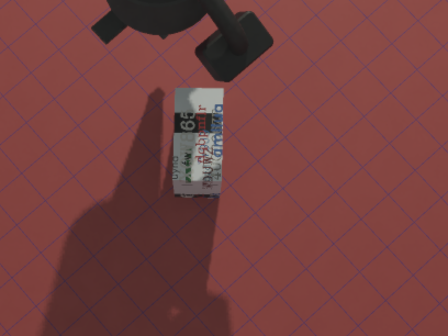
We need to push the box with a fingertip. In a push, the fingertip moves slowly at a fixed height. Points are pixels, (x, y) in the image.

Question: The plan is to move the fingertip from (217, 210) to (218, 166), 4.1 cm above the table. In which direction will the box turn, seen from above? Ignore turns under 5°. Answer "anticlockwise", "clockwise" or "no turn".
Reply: anticlockwise
